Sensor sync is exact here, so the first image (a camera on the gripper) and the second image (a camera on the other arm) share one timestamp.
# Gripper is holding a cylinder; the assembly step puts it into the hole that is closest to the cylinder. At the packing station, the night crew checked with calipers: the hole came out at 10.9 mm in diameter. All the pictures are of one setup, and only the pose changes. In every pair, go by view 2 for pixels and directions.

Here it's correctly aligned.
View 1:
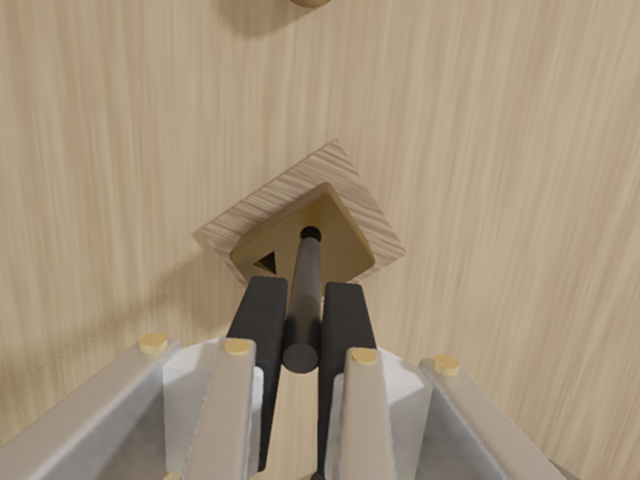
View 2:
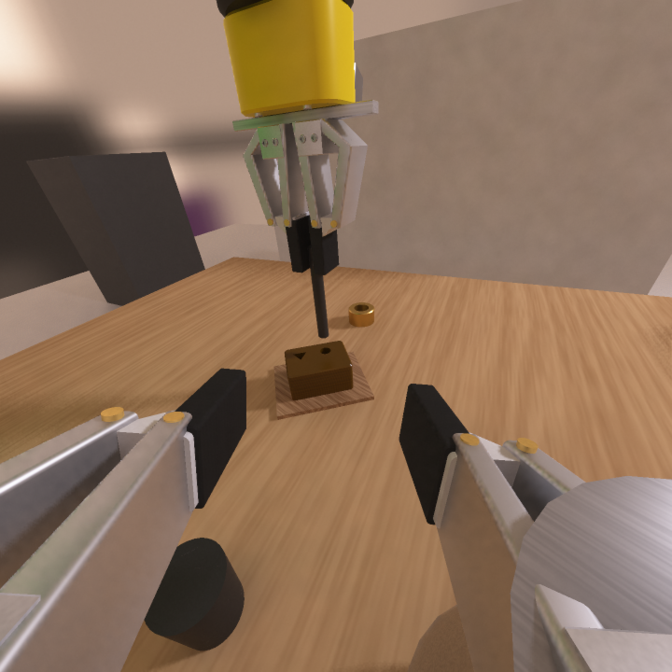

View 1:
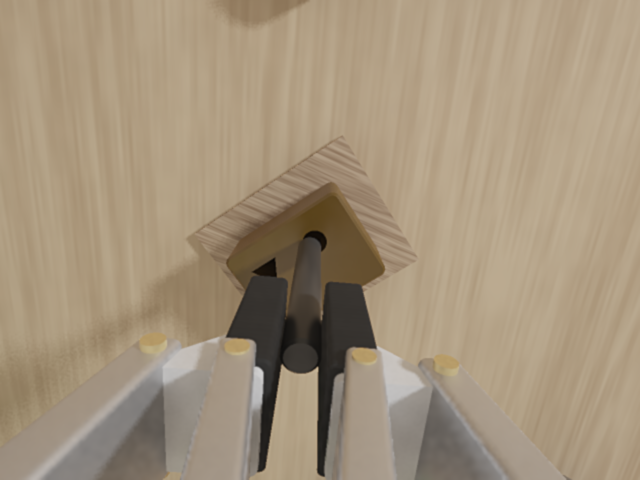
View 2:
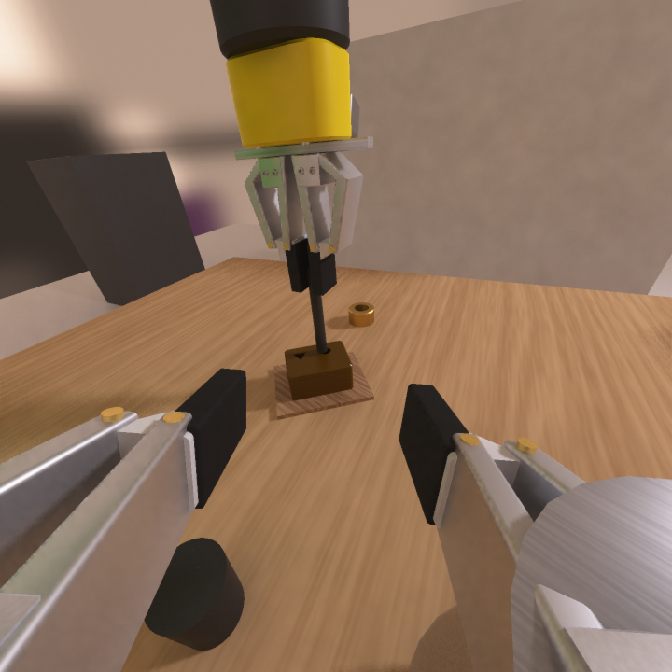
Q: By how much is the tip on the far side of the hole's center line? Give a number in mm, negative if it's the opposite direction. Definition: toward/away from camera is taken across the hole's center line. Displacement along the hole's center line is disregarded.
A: -1.1
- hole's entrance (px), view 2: (325, 350)
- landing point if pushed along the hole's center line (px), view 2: (322, 351)
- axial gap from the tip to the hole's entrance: 1.0 mm

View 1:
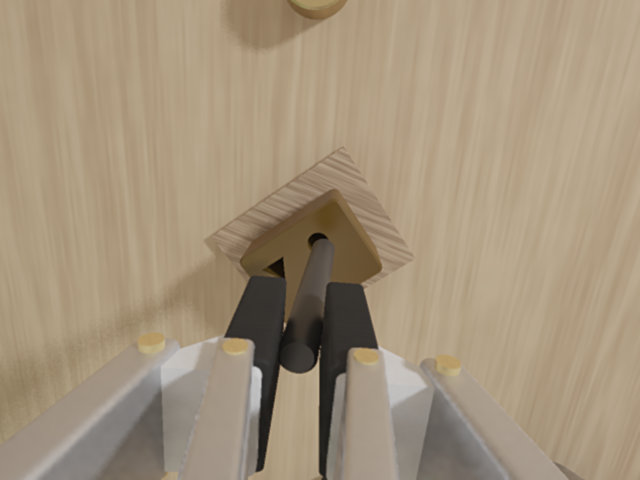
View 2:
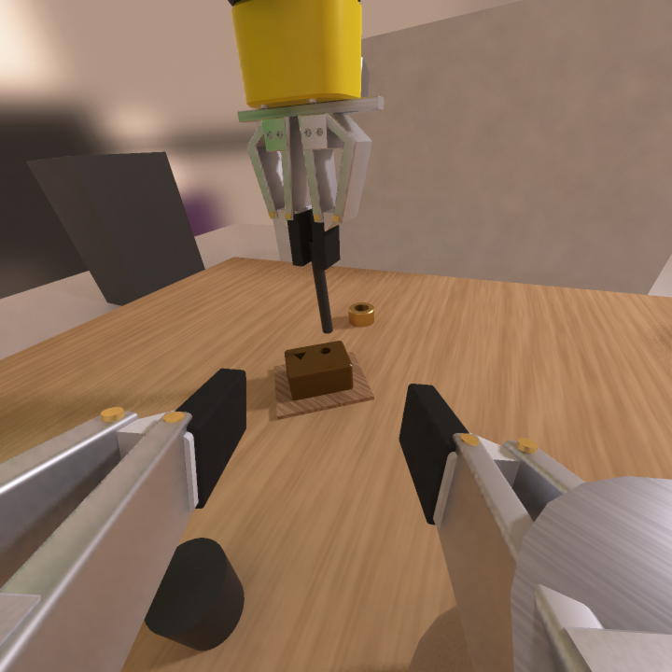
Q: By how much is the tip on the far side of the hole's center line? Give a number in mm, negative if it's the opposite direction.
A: +1.9
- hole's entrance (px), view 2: (325, 350)
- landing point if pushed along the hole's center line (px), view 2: (329, 349)
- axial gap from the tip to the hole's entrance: 20.6 mm

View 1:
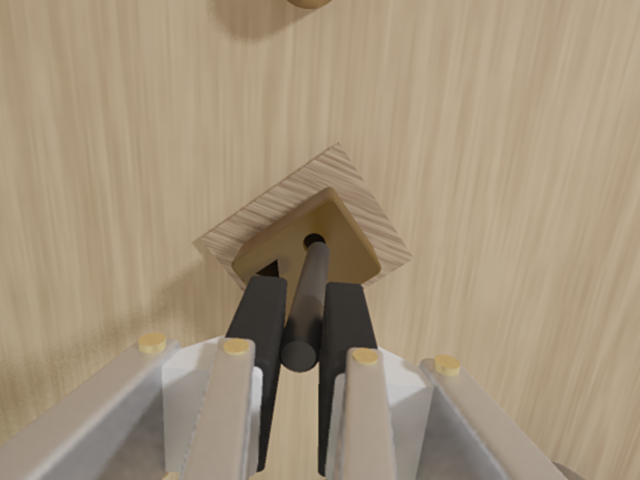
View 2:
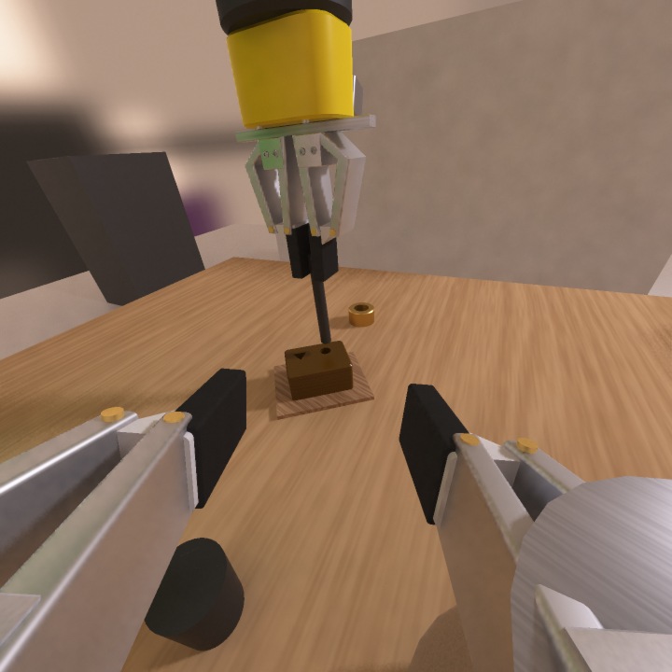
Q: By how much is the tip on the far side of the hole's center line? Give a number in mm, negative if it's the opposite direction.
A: -1.1
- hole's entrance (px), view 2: (325, 350)
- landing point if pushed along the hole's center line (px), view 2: (327, 351)
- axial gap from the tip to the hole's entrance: 11.3 mm
